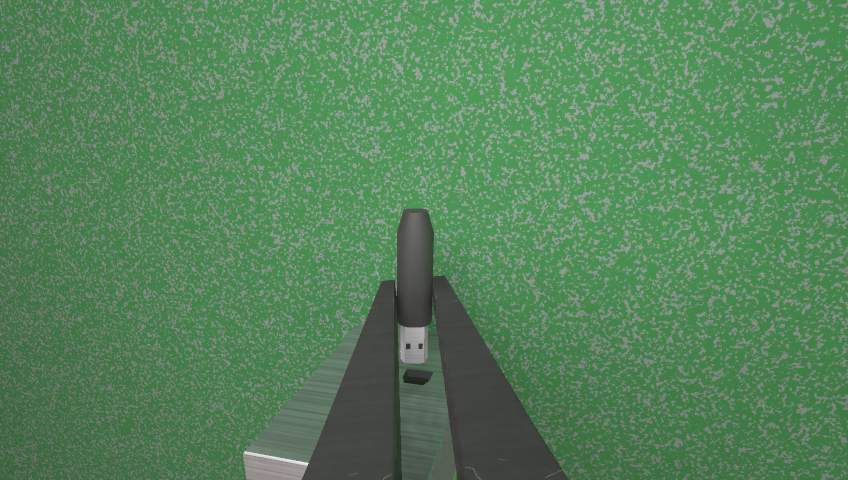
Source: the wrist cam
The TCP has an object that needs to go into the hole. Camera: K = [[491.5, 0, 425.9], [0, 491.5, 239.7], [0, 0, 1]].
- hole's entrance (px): (416, 377)
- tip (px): (413, 358)
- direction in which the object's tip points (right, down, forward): [-0.02, 0.97, 0.26]
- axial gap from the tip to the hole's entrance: 0.7 cm
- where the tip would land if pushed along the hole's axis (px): (414, 378)
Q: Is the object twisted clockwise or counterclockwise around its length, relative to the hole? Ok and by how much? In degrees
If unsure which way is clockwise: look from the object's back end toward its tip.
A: 18° counterclockwise
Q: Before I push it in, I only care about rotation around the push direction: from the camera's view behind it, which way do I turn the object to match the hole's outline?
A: Clockwise
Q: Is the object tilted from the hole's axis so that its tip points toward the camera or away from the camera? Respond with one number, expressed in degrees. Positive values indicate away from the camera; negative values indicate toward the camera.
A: -1
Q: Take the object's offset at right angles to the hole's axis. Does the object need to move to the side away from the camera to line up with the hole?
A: Yes
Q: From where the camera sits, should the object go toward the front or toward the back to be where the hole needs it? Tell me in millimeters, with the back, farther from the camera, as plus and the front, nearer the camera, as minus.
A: +1 mm
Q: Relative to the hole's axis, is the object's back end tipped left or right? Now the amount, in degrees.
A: 2° right
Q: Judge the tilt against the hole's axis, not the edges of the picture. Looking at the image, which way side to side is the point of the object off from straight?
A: Left
